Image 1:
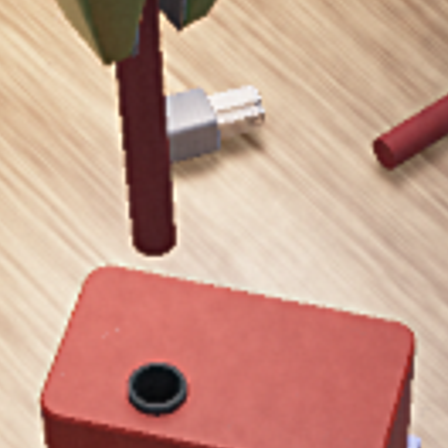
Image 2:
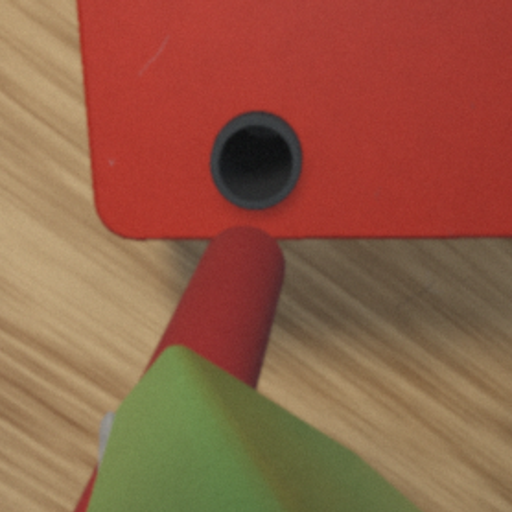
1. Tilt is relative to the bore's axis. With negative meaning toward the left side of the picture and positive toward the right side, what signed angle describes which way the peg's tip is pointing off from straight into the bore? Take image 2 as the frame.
+3°
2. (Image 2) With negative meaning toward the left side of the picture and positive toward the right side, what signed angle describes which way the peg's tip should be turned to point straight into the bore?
-3°
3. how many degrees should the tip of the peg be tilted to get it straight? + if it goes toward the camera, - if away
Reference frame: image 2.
+4°
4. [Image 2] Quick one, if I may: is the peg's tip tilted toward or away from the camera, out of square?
Away
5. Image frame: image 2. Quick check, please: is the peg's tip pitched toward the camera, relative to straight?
No
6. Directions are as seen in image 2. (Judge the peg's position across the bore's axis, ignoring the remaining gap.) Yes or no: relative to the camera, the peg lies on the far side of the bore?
No
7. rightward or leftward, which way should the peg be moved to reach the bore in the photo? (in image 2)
leftward
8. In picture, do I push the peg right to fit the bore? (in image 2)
No
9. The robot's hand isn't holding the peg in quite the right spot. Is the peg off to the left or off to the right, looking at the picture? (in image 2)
It's off to the right.
